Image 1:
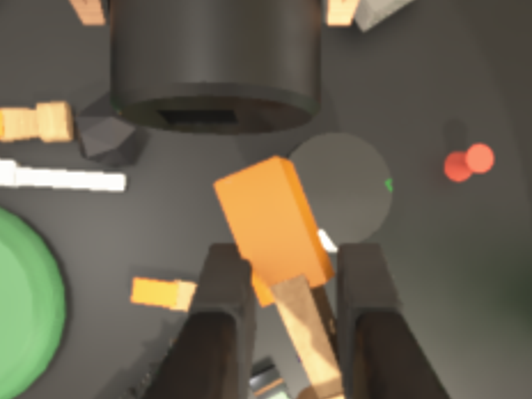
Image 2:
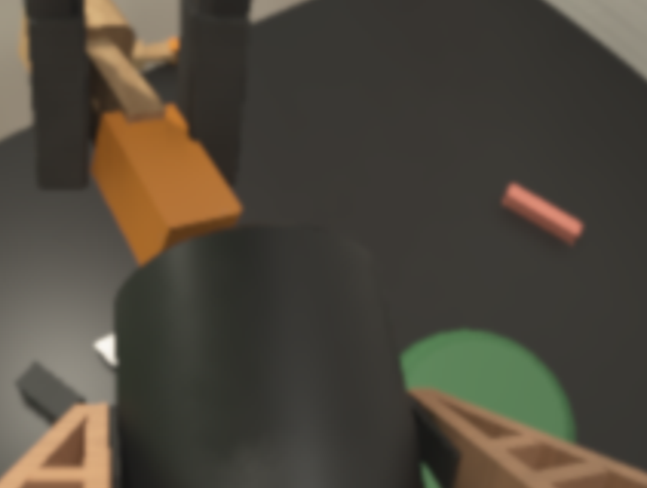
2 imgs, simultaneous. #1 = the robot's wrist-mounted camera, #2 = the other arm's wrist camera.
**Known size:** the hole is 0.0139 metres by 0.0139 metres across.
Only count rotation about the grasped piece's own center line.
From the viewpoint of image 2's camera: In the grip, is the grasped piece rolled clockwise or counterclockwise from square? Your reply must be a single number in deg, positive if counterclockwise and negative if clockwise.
-10.9
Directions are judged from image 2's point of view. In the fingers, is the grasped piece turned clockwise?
yes
